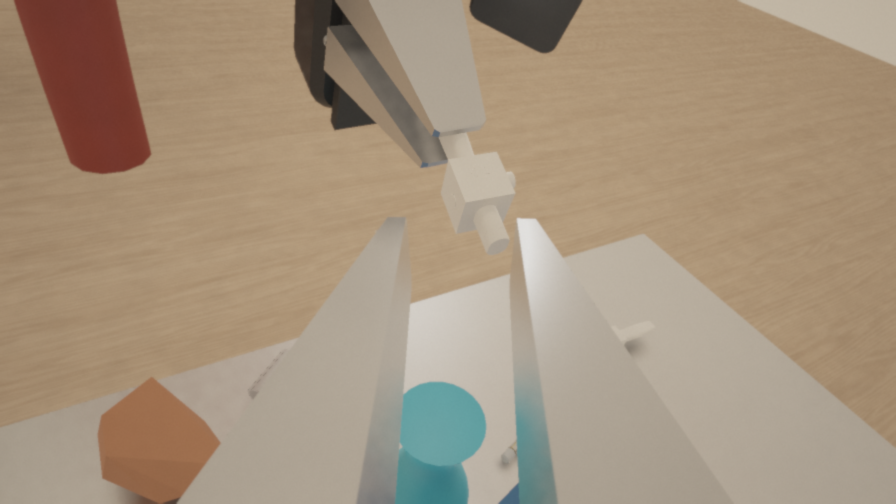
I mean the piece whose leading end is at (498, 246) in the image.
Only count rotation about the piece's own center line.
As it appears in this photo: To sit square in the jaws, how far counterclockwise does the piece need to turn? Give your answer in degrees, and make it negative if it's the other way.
-6.2
